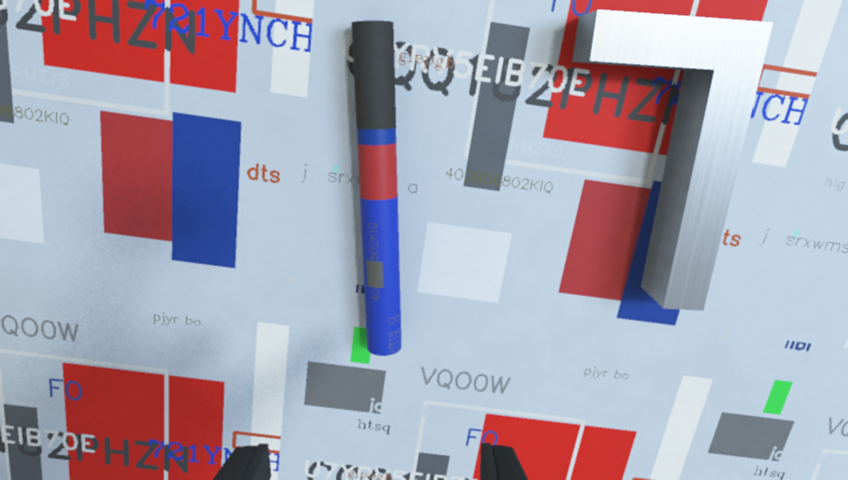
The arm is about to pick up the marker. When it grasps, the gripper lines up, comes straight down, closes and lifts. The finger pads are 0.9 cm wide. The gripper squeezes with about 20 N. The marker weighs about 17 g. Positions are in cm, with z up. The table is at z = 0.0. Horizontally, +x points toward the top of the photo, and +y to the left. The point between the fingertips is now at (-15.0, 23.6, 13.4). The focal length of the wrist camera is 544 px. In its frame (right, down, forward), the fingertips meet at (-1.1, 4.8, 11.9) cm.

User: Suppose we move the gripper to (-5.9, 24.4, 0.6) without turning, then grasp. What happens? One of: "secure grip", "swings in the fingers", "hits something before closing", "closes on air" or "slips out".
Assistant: secure grip
